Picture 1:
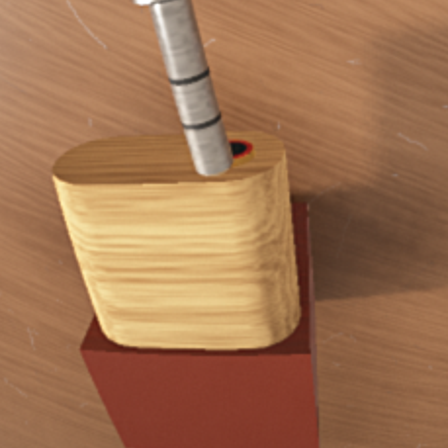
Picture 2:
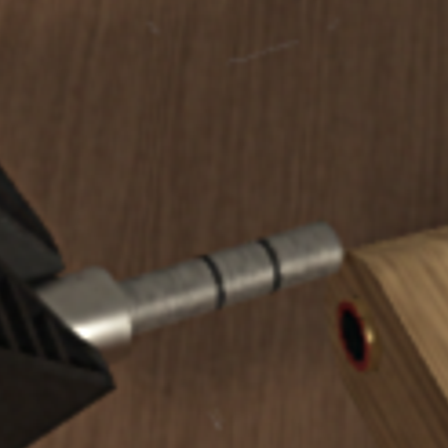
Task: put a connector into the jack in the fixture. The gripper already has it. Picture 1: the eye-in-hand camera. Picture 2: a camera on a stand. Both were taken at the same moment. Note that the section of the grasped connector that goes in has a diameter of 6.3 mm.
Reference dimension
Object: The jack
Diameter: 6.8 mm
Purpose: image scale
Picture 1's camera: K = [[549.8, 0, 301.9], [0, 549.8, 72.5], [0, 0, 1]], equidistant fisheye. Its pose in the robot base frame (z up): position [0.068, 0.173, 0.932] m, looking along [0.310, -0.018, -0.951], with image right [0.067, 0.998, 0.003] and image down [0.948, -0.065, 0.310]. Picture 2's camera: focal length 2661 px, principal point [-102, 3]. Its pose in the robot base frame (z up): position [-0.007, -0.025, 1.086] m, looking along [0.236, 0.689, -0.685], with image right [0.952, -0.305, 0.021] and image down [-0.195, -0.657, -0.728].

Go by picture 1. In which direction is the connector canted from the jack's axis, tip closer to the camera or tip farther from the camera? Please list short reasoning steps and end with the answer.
Tip at [216, 169]
20 mm back along its center line: [184, 55]
If it were straight, that would be at [200, 51]
The difference has a component of 1.2 px closer to the camera
At about 1.72 px/mm, that's 1.2 / 1.72 = 0.7 mm
Its rear end leans asin(0.7 / 20) = 2° that way, so its tip points farther from the camera
Final answer: farther
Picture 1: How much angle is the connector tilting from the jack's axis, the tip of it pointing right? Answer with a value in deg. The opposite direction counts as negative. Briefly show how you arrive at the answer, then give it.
Tip at [216, 169]
20 mm back along its center line: [184, 55]
If it were straight, that would be at [200, 51]
The difference has a component of 16.4 px left
At about 6.62 px/mm, that's 16.4 / 6.62 = 2.5 mm
Its rear end leans asin(2.5 / 20) = 7° that way, so its tip points right
Final answer: 7
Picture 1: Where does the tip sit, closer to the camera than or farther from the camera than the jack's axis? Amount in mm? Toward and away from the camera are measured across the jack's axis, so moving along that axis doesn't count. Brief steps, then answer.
Picture 1: tip at [216, 169], jack at [230, 149]
Picture 2: tip at [332, 245], jack at [353, 336]
Let g be the gap along the axis, d the offset away from picture 1's camera, and s the offset to the right in picture 1
s ≈ -3.1 mm
In picture 1 it looks -2.9 mm out along the axis: 0.9 g + 0.43 d + 0.01 s = -2.9
In picture 2 it looks -10.8 mm across the axis (down is positive): 0.73 d - 0.69 s = -10.8
Solving: g = 5.3 mm, d = -17.7 mm
Final answer: closer, 17.7 mm
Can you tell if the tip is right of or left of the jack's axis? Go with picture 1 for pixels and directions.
left
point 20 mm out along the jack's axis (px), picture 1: [218, 51]
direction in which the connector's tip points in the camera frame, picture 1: [0.18, 0.92, 0.36]
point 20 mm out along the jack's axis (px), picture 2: [201, 373]
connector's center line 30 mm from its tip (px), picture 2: [107, 313]
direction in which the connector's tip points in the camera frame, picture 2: [0.91, -0.23, 0.35]
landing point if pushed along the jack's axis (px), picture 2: [373, 235]
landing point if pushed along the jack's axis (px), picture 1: [220, 196]
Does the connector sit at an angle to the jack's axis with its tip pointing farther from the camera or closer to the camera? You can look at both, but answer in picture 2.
farther
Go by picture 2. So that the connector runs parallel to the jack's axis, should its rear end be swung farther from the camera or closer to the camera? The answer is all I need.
farther
